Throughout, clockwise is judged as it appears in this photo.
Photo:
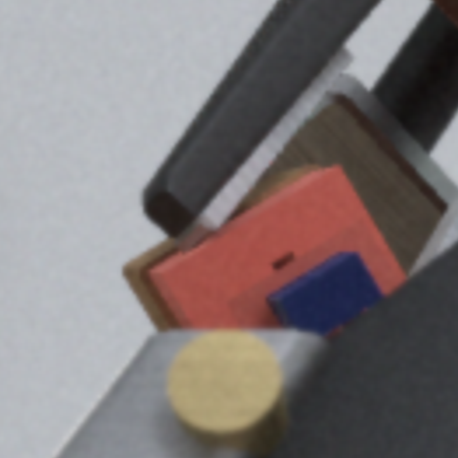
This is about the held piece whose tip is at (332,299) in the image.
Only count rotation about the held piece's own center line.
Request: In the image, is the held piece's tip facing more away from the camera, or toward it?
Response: toward

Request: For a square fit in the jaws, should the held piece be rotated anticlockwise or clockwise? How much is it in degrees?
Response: anticlockwise, 15 degrees

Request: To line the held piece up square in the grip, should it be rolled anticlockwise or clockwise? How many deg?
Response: anticlockwise, 15 degrees
